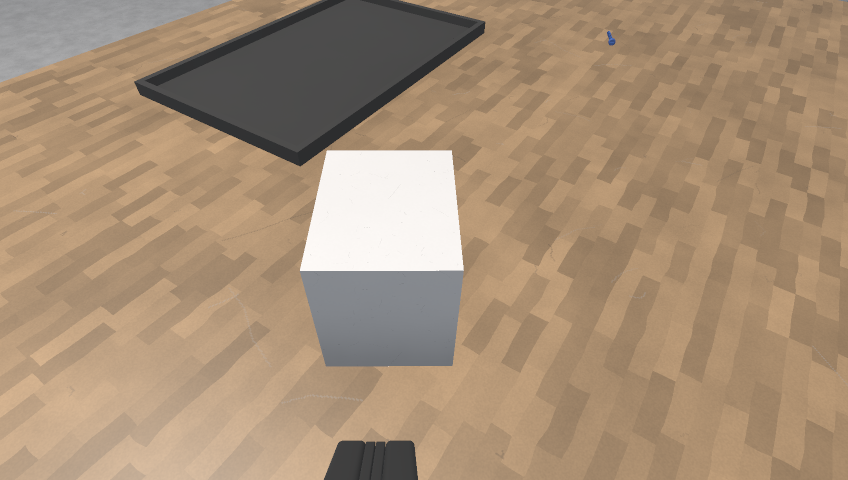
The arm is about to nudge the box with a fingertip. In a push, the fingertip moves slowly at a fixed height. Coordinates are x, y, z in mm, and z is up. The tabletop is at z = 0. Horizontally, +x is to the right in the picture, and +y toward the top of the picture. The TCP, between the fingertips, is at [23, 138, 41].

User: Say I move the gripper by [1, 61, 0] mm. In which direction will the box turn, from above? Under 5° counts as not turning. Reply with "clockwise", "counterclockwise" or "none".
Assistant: none

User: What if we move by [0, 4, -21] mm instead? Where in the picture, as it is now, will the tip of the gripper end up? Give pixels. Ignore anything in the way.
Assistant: [381, 475]

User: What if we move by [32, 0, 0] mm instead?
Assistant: [500, 467]

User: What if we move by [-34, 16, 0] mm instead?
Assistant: [257, 405]

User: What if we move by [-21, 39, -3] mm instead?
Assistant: [318, 341]

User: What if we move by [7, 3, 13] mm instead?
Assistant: [404, 436]
